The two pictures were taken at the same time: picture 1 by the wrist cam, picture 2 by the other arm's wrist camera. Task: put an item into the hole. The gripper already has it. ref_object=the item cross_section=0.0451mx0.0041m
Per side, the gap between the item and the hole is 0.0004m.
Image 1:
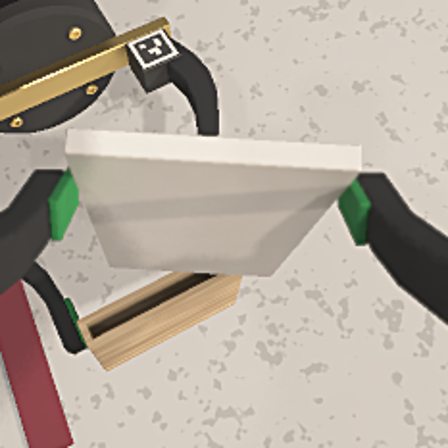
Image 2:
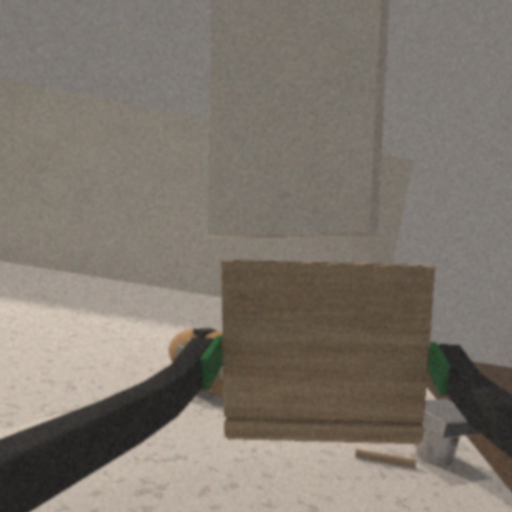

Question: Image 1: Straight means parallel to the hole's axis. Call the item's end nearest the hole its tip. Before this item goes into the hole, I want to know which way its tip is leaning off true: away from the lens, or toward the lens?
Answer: Away from the lens
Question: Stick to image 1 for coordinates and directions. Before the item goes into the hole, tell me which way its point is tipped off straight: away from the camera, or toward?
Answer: Away
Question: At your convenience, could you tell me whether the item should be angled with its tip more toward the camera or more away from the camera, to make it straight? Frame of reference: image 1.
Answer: Toward
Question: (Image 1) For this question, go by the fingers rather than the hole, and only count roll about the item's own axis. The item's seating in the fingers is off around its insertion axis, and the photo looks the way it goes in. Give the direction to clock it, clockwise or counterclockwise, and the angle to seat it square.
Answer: counterclockwise, 2°
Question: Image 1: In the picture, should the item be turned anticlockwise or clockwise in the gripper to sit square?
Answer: anticlockwise
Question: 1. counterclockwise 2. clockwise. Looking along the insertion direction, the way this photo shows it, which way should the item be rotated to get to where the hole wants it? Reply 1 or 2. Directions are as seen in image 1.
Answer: 1
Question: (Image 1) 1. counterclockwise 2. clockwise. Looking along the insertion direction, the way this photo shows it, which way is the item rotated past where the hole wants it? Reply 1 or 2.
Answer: 2
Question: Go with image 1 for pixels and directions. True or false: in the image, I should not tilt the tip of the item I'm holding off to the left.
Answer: True
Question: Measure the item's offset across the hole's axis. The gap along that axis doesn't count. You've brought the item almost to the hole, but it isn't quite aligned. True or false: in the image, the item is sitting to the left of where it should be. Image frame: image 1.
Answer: False
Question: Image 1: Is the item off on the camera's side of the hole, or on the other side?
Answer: the other side
